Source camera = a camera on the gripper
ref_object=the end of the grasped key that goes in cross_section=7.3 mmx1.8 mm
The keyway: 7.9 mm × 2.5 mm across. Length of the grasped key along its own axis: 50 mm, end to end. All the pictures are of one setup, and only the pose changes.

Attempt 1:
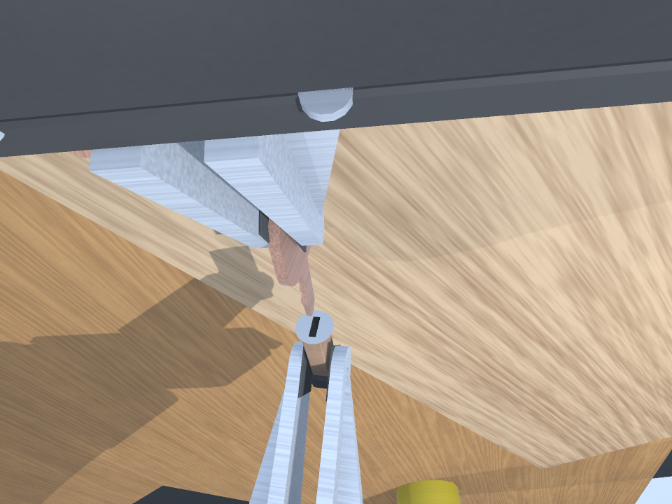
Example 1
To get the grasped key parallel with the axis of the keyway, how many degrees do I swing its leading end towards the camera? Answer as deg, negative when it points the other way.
-2
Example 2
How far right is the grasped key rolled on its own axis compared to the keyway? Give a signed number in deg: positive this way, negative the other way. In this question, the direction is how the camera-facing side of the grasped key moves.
-2
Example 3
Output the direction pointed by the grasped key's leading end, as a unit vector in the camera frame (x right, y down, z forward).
[0.07, 0.70, 0.71]

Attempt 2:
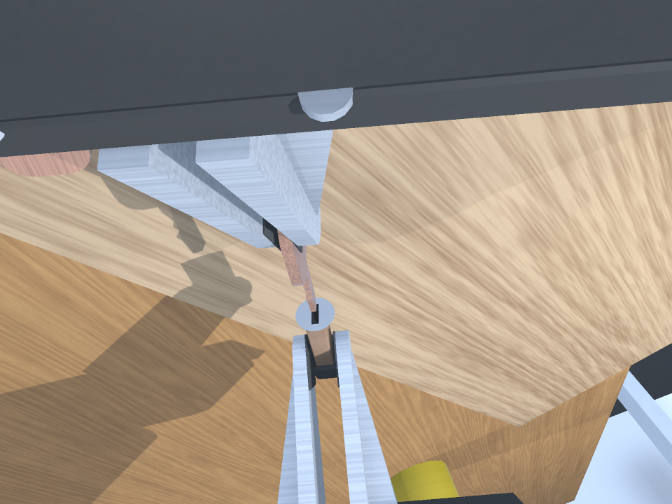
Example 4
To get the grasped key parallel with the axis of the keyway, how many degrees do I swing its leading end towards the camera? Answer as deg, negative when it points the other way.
0
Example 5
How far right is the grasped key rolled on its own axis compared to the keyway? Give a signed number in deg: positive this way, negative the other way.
0
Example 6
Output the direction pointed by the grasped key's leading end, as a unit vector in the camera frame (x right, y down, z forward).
[0.10, 0.66, 0.74]

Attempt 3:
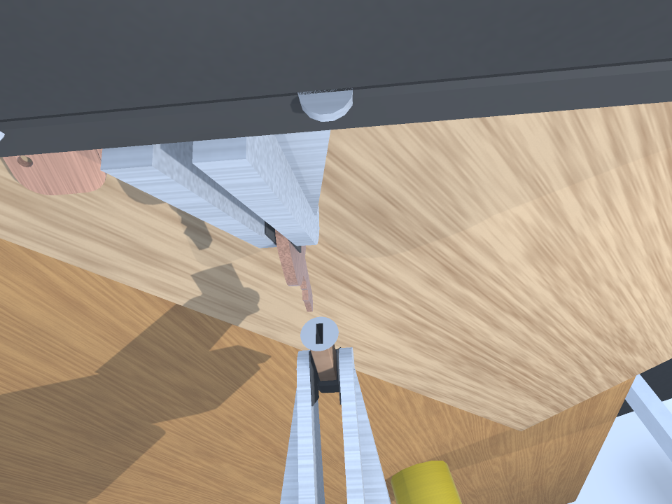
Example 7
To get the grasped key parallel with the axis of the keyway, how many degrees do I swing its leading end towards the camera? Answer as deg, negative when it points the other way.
-1
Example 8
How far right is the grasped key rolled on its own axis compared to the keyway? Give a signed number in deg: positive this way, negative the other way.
-2
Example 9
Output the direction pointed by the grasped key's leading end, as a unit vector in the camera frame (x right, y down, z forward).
[0.07, 0.67, 0.74]

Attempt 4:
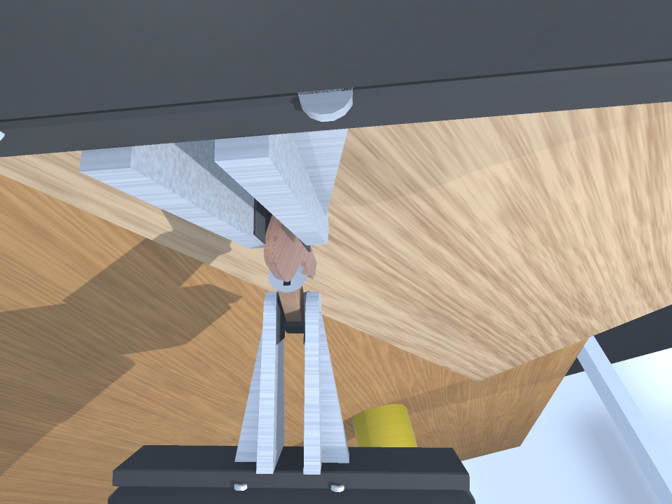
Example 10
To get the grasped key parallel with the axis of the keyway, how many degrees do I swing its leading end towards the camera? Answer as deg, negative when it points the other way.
+10
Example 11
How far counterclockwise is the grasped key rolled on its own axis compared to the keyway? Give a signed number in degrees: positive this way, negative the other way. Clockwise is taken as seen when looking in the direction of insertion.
-17
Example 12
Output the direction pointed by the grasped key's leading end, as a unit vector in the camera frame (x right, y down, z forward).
[0.08, 0.39, 0.92]

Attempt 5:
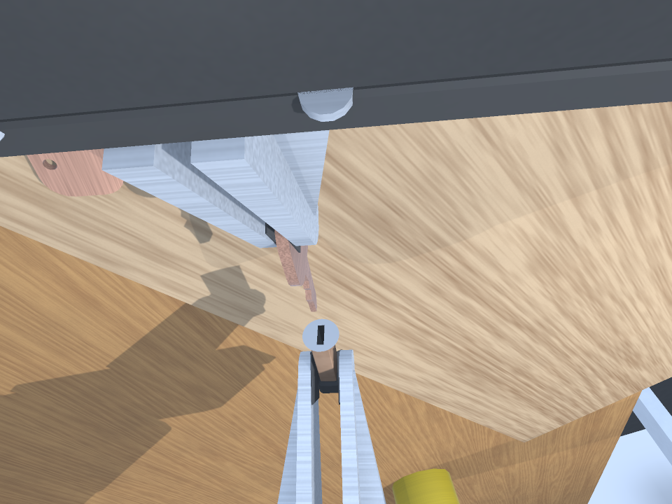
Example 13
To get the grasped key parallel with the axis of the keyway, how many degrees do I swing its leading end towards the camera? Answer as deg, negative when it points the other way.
0
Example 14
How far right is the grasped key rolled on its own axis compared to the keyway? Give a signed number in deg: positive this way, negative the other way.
0
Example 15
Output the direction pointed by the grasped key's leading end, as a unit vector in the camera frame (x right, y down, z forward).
[0.10, 0.66, 0.74]

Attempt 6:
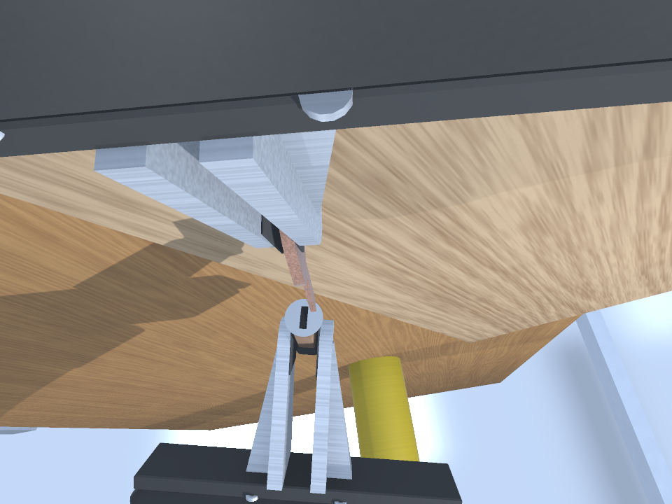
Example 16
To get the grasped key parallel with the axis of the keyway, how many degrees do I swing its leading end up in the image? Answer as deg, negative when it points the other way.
+19
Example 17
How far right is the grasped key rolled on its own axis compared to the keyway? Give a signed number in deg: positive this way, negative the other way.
+11
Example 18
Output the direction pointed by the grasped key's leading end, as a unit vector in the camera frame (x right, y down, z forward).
[0.10, 0.66, 0.74]

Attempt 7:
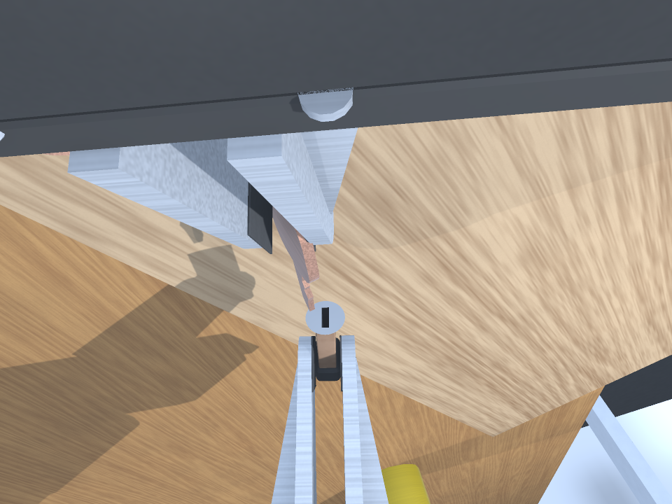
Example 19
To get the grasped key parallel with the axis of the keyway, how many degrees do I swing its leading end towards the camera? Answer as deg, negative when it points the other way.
0
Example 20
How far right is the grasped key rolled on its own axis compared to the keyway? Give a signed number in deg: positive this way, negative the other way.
+26
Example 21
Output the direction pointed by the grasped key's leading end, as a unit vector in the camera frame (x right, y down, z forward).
[0.10, 0.66, 0.75]

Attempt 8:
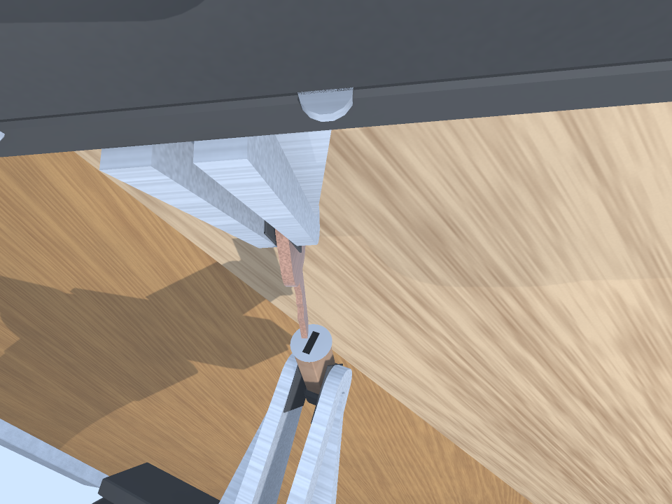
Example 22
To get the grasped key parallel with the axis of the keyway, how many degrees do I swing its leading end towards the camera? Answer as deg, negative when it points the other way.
-15
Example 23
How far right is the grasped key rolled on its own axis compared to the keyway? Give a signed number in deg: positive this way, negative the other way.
+22
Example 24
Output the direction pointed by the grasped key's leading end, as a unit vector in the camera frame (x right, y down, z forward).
[0.05, 0.85, 0.52]
